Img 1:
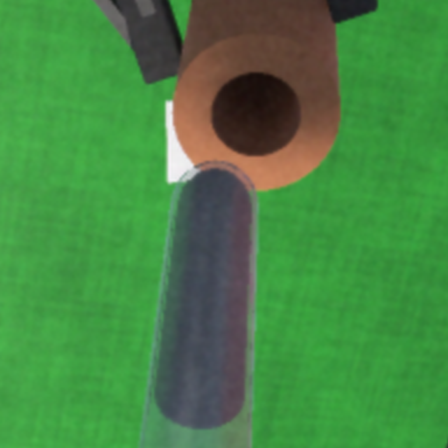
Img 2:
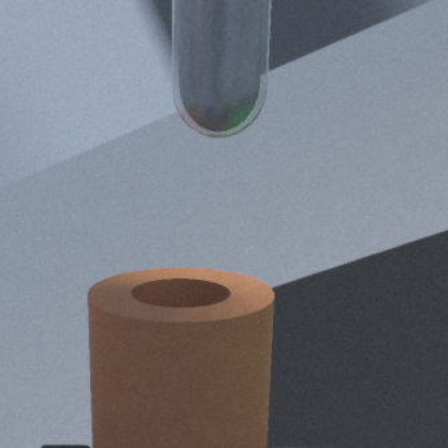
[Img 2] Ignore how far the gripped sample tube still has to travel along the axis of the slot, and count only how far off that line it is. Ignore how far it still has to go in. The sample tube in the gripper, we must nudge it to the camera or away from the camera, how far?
Away from the camera, 1.5 mm.
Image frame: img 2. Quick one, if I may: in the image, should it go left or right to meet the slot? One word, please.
left
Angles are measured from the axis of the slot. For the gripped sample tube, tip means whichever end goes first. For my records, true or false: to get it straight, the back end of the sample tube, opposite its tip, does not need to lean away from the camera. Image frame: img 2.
True
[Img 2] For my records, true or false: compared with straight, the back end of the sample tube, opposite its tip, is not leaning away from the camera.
False
